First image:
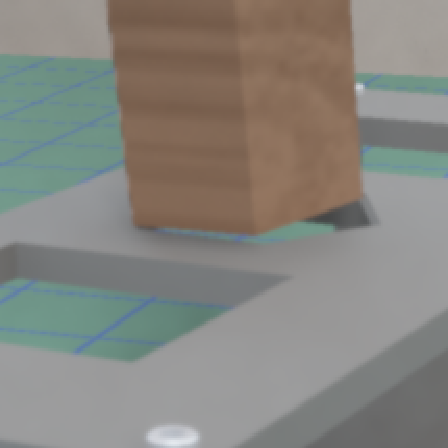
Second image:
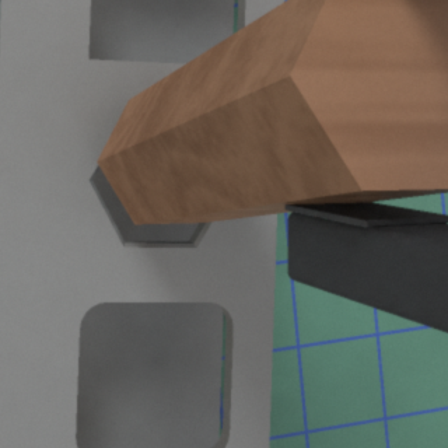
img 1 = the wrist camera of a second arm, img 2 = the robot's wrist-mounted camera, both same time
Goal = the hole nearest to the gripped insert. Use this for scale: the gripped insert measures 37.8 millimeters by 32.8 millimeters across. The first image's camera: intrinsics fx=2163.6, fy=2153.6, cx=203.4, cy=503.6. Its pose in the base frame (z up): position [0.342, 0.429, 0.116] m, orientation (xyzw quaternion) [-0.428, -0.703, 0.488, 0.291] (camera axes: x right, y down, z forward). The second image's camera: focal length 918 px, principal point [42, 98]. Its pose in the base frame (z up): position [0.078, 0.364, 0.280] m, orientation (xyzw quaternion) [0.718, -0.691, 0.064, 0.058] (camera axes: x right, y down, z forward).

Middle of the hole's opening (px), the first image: [255, 210]
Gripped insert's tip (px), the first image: [241, 188]
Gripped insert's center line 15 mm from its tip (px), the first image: [232, 89]
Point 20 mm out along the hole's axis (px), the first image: [255, 75]
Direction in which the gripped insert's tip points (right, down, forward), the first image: [0.09, 0.87, 0.49]
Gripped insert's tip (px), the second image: [166, 161]
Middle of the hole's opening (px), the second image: [162, 181]
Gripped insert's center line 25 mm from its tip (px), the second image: [199, 149]
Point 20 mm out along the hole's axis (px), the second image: [187, 188]
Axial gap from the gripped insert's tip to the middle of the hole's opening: 0.0046 m
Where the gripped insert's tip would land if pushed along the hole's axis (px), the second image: [161, 160]
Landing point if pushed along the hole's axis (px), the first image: [241, 219]
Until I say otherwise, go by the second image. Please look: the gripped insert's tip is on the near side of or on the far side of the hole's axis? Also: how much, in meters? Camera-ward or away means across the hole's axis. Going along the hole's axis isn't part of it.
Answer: 0.0019 m to the near side
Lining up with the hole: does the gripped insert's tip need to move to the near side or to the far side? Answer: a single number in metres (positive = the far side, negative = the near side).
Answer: 0.0019
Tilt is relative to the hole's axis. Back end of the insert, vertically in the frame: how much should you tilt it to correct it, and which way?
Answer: 10°, down
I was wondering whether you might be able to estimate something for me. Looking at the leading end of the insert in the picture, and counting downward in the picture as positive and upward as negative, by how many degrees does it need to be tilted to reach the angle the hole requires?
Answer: -10°
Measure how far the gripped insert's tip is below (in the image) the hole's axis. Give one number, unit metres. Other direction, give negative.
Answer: -0.0056
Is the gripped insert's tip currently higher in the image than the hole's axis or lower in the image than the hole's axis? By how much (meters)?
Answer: 0.0056 m higher
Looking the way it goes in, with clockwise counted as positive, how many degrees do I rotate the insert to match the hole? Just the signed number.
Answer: +2
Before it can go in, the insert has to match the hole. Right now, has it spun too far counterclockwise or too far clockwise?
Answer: counterclockwise
